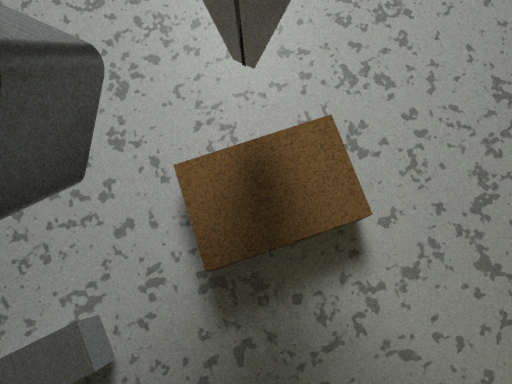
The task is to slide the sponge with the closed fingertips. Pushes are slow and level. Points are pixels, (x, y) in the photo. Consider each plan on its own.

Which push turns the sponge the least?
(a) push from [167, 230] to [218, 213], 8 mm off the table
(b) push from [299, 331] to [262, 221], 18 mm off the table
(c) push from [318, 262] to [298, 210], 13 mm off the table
(a)

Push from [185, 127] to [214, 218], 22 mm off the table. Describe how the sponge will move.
It slides, and turns counterclockwise by about 35° (seen from above).

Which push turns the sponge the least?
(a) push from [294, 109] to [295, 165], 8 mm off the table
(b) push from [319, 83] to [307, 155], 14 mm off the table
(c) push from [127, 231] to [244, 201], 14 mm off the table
(c)

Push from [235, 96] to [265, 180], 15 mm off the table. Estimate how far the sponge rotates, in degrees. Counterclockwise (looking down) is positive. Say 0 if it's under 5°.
0

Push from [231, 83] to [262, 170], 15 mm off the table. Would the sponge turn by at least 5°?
No

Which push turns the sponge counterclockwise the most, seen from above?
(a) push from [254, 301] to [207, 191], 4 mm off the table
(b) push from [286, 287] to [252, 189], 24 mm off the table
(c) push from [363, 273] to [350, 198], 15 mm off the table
(c)

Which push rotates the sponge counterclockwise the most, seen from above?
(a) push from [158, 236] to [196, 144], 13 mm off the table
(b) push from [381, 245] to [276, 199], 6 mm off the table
(b)
